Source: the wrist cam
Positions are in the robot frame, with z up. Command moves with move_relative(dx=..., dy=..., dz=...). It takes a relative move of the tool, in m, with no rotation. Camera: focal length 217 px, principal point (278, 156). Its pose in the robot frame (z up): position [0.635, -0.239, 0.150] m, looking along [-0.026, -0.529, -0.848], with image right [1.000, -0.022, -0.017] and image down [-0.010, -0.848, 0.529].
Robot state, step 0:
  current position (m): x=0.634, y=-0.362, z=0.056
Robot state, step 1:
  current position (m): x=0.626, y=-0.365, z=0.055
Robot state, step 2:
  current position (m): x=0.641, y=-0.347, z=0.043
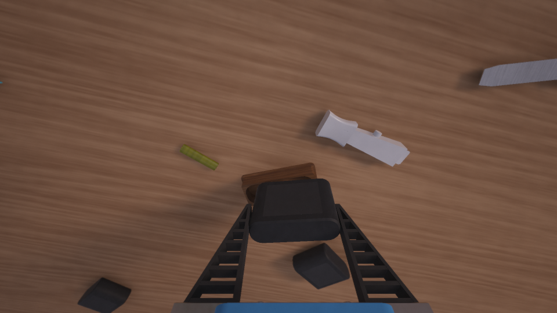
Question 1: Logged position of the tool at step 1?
x=0.626, y=-0.365, z=0.055
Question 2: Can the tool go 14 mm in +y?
move_relative(dx=0.000, dy=0.014, dz=0.000)
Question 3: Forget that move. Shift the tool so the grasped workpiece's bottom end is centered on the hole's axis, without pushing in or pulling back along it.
move_relative(dx=-0.011, dy=-0.010, dz=0.000)
